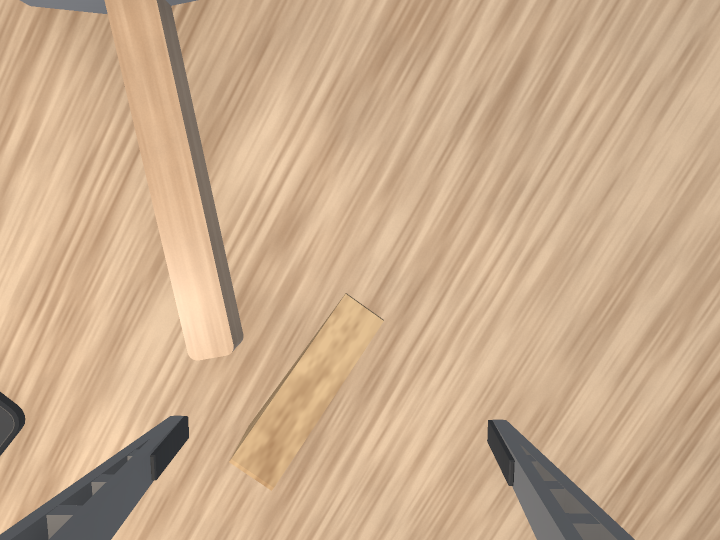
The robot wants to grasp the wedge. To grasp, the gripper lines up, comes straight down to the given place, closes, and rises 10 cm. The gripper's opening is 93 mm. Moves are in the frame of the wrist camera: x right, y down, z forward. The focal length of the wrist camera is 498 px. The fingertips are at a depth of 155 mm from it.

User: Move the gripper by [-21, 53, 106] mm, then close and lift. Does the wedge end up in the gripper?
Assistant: No.

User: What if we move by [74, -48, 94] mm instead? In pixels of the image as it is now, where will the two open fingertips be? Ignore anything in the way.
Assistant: [401, 272] and [588, 274]

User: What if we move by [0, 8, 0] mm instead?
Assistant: [189, 452] and [487, 456]
